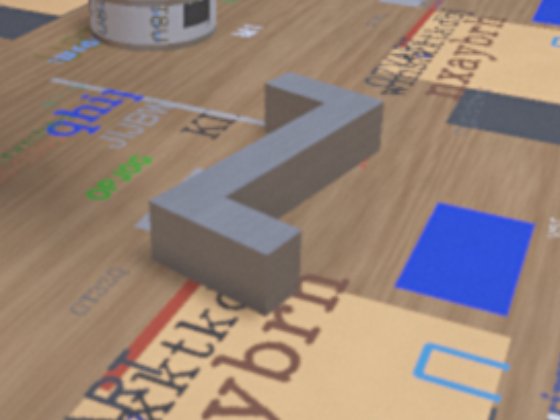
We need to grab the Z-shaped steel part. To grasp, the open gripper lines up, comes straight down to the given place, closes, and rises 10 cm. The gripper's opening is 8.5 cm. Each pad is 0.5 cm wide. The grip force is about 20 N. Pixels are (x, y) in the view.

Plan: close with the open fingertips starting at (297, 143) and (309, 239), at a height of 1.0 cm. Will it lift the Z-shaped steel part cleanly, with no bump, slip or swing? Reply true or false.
false
